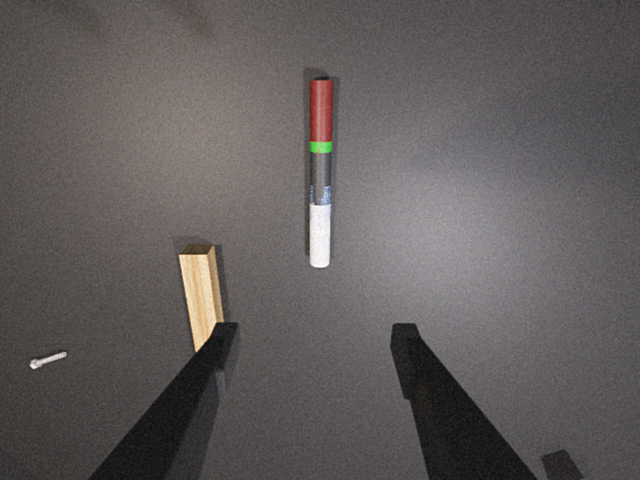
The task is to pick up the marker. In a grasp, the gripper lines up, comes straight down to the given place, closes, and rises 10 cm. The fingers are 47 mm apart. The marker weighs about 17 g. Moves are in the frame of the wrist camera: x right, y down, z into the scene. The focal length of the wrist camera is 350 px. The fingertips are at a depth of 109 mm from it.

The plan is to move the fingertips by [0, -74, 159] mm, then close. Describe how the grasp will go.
It's held firmly, and lifts cleanly.
